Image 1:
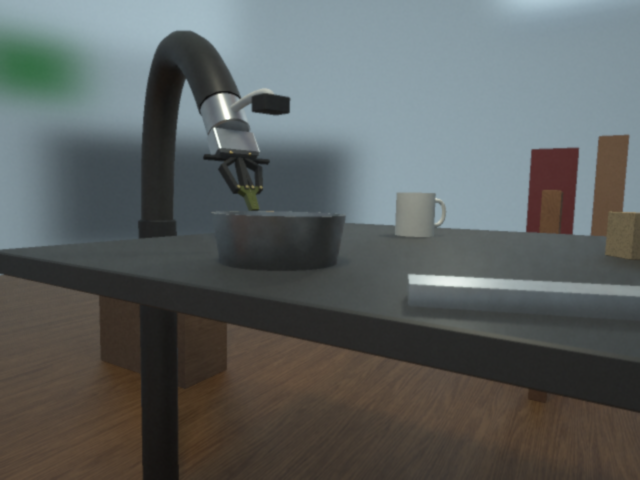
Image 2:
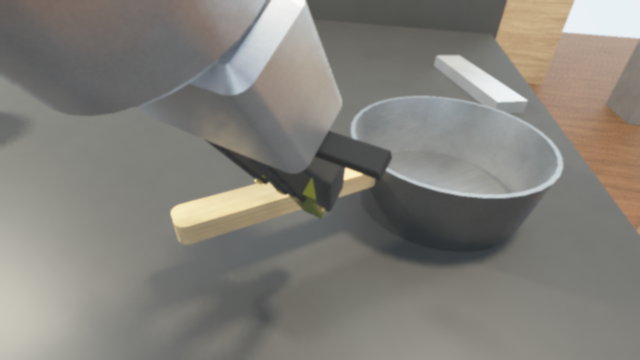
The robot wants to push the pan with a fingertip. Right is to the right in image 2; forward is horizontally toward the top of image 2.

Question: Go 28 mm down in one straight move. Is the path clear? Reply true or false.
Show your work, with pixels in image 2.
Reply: Path of the gripper's tip: (316, 206) to (315, 239)
Height above the table: 59 mm to 31 mm
Nothing is in the way.
Answer: true
